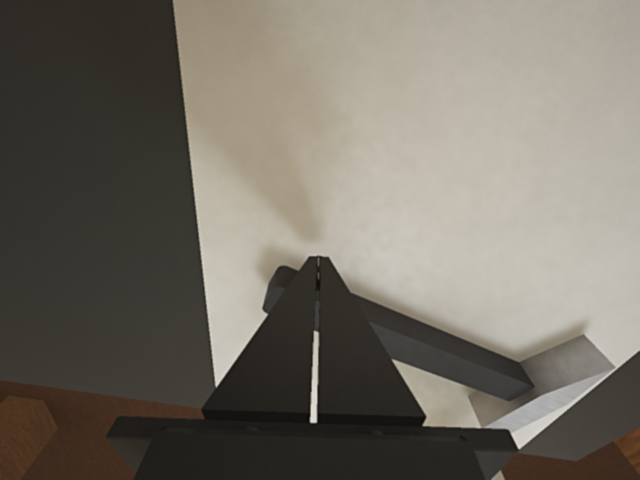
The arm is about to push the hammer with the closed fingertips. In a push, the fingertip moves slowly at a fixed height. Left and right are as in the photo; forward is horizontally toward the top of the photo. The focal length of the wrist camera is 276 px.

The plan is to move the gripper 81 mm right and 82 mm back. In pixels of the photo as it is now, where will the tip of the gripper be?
(424, 348)

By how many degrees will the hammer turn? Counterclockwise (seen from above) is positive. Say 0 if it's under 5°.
10

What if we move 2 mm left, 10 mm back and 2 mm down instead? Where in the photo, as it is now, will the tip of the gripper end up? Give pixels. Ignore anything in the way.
(315, 272)

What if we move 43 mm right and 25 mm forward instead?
(396, 227)

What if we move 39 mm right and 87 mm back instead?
(369, 352)

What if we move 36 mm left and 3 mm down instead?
(261, 258)

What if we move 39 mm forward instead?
(318, 202)

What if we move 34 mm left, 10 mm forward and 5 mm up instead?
(259, 252)

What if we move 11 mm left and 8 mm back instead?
(301, 271)
